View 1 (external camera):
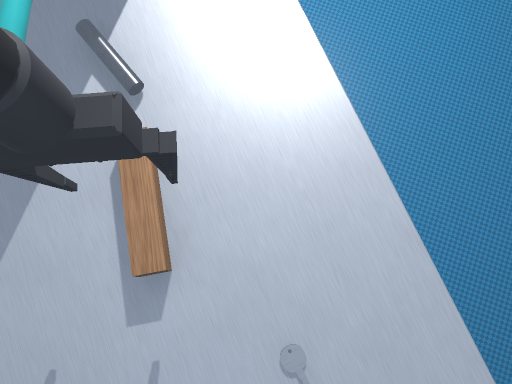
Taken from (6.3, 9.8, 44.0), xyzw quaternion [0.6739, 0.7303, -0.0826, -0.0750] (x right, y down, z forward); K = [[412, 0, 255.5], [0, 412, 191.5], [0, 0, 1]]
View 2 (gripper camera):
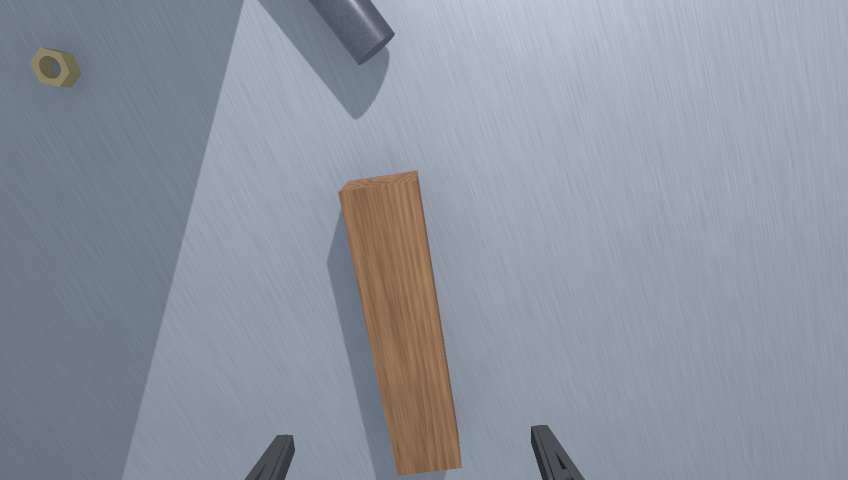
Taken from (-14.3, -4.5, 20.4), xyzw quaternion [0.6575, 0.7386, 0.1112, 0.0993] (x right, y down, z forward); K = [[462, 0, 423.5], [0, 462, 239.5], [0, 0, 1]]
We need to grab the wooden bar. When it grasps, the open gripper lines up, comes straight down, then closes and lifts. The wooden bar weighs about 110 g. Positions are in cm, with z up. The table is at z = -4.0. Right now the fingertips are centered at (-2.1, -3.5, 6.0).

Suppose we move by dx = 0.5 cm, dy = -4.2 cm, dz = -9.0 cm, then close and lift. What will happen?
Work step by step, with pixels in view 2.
Open fingertips: (261, 328) and (419, 322)
Their height above the table: 1.0 cm
Way in: a finger hits the wooden bar at (420, 334).
Answer: A finger hits the wooden bar on the way in.
